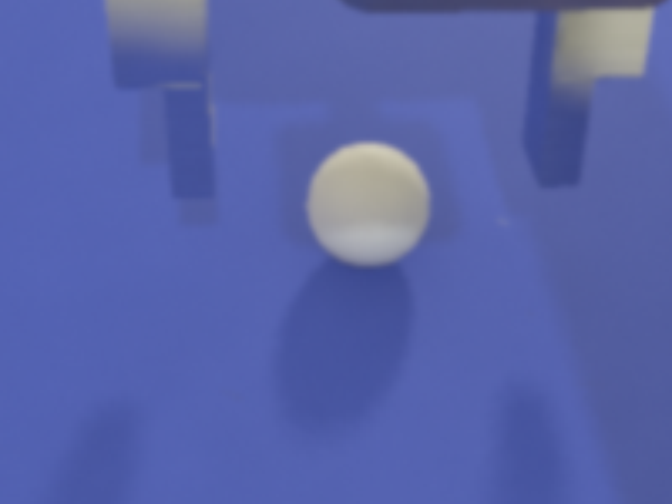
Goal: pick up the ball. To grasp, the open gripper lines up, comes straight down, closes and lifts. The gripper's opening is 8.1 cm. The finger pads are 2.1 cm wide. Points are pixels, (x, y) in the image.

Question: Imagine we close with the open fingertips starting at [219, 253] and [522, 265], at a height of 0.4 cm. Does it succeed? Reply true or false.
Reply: true
